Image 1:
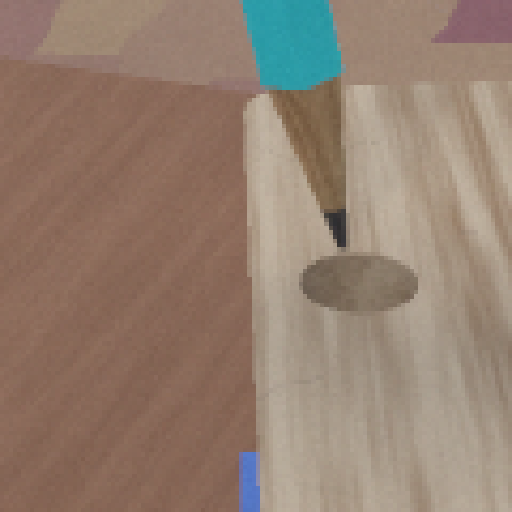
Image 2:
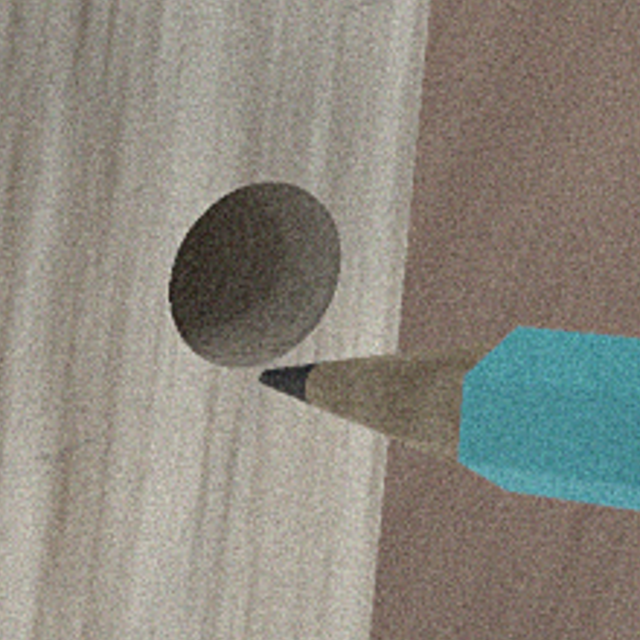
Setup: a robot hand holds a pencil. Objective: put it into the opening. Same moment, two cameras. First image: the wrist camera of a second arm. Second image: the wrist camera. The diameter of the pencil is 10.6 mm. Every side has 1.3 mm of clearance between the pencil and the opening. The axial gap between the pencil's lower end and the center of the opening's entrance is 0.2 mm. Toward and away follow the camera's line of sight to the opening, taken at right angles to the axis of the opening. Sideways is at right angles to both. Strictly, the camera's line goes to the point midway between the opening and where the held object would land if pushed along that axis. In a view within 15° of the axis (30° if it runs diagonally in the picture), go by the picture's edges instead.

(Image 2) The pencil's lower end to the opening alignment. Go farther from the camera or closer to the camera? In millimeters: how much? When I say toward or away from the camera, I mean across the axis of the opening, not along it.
Closer, 3.3 mm
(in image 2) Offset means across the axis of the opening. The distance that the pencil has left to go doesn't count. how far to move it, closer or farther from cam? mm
closer, 3.3 mm
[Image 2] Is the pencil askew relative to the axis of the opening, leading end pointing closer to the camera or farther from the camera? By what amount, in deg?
Closer, 8°
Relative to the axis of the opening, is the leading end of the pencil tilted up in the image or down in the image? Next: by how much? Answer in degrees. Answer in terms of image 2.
Down, 4°
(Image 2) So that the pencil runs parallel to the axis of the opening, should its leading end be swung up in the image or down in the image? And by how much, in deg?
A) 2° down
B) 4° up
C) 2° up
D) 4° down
B
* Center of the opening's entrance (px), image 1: (358, 282)
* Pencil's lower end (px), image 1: (342, 248)
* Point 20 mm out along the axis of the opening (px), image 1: (353, 128)
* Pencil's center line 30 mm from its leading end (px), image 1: (291, 26)
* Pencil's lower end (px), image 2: (265, 377)
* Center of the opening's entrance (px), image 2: (258, 273)
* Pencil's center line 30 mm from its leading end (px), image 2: (575, 415)
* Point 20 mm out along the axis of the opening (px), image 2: (417, 304)
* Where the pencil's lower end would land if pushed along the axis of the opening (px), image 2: (263, 376)
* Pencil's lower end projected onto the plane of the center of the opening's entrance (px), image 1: (342, 249)
